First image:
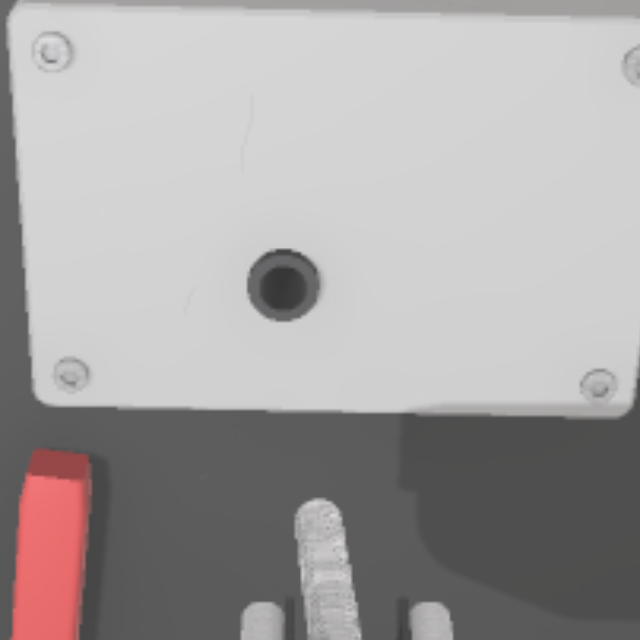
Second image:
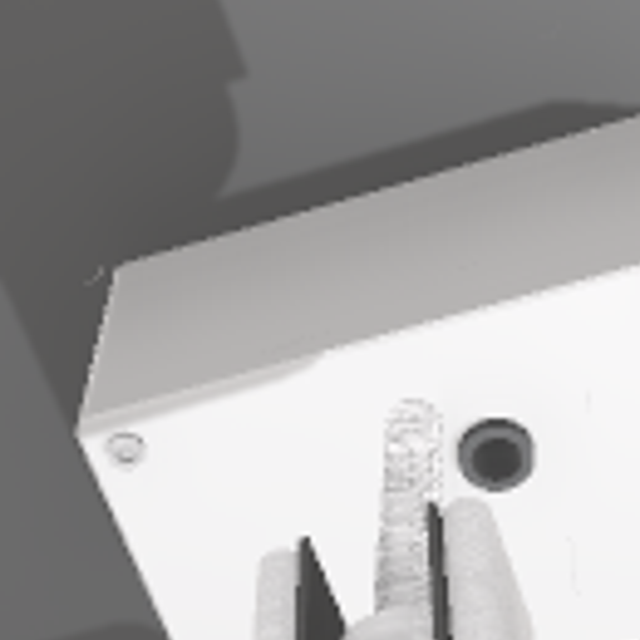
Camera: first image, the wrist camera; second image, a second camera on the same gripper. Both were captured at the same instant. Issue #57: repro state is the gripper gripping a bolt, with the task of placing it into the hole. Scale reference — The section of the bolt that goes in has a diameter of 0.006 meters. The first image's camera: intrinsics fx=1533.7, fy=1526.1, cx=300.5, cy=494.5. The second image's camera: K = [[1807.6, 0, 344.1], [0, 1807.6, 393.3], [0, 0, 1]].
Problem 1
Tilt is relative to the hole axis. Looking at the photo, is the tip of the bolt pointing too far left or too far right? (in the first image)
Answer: It's pointing too far left.
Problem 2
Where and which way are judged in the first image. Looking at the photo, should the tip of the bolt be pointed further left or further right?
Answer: It should be pointed further right.
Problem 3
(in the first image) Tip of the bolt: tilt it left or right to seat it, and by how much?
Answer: Right by 4°
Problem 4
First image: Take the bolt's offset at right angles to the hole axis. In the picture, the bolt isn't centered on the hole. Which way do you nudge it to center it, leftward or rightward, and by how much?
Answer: Leftward, 5 mm
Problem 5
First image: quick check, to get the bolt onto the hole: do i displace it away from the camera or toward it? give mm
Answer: toward the camera, 22 mm
